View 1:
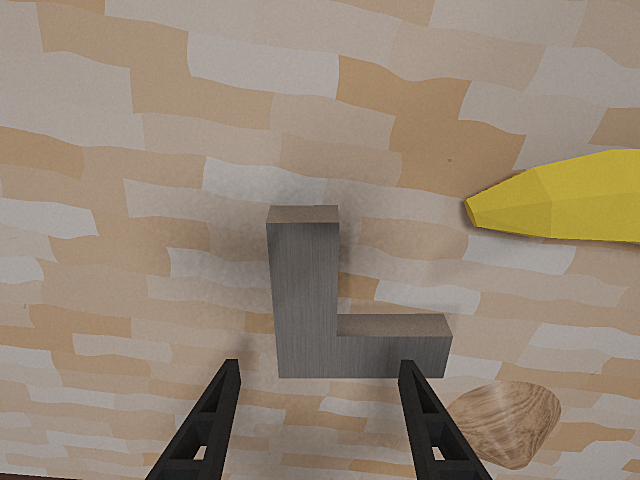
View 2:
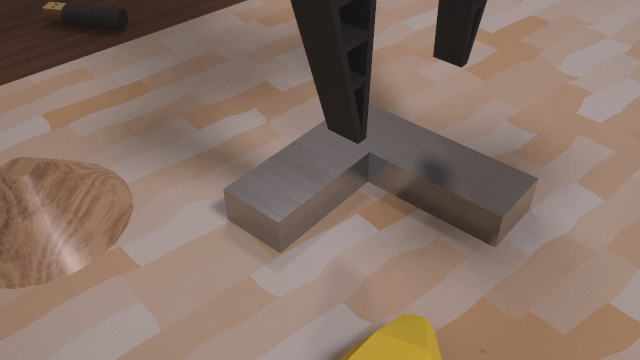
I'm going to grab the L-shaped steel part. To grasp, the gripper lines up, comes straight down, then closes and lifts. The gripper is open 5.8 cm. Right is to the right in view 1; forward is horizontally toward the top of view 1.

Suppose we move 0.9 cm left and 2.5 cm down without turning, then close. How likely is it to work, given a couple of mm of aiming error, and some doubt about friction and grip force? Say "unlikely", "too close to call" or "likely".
too close to call
